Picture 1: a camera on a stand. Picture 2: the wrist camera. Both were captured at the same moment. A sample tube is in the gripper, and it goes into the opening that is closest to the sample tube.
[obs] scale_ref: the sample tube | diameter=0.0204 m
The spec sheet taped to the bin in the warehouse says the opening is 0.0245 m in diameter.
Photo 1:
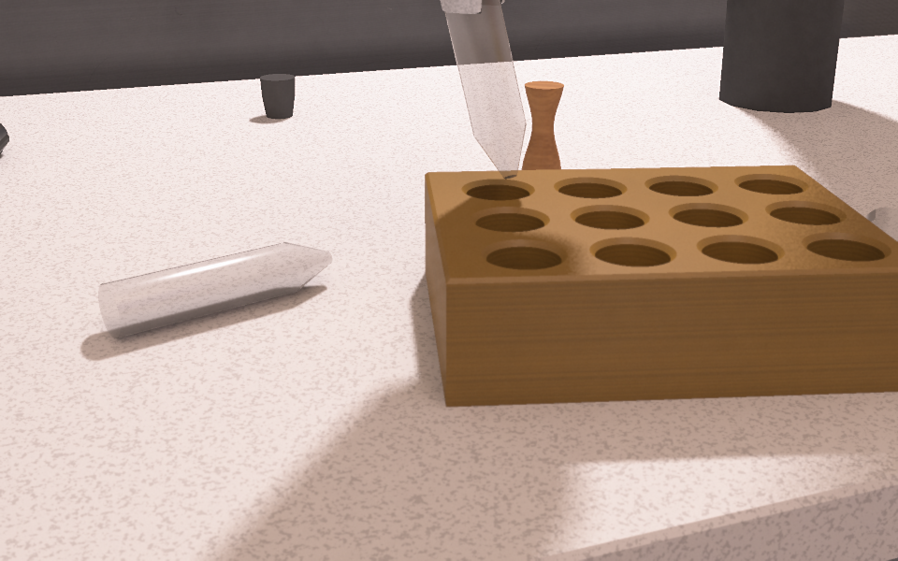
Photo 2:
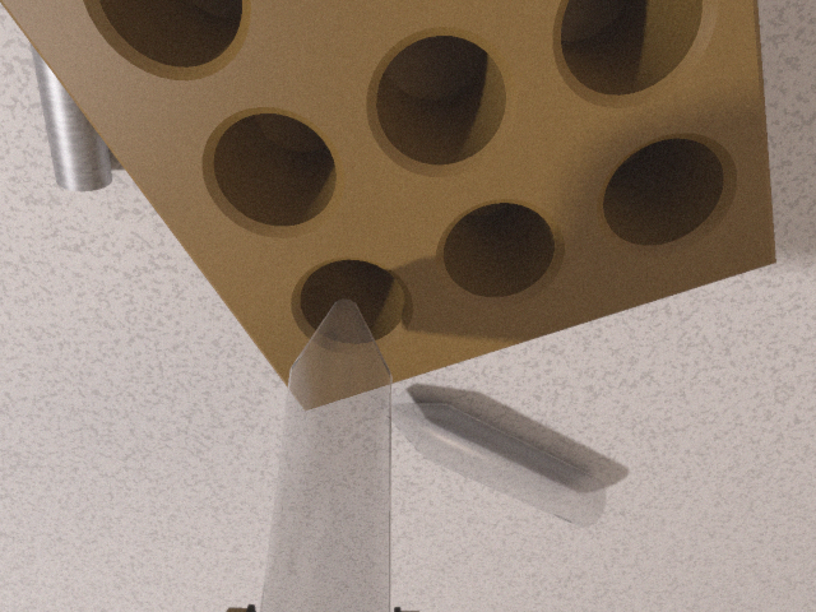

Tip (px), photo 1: (510, 176)
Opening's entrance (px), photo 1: (498, 189)
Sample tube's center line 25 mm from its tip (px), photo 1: (496, 112)
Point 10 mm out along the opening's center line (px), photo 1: (498, 164)
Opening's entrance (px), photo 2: (352, 308)
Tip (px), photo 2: (345, 306)
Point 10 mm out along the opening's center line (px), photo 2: (349, 336)
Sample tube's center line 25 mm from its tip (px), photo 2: (339, 406)
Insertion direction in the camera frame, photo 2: [-0.01, -0.60, 0.80]
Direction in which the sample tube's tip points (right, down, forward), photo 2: [-0.01, -0.78, 0.63]
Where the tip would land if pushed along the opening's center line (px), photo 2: (347, 292)
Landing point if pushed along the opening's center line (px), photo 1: (510, 189)
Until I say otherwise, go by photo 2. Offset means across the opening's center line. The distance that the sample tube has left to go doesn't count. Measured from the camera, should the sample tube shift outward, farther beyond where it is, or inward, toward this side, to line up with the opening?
Outward
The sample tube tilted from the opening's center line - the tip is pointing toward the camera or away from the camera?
Toward
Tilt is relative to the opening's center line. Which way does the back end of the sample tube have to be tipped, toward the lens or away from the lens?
Toward the lens
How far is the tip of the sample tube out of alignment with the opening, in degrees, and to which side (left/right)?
2 degrees, left
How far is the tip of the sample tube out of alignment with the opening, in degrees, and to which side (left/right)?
2 degrees, left
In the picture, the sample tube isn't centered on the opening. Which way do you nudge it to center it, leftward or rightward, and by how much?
Rightward, 1.6 mm
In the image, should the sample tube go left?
No
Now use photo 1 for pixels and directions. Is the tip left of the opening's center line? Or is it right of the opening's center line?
Right
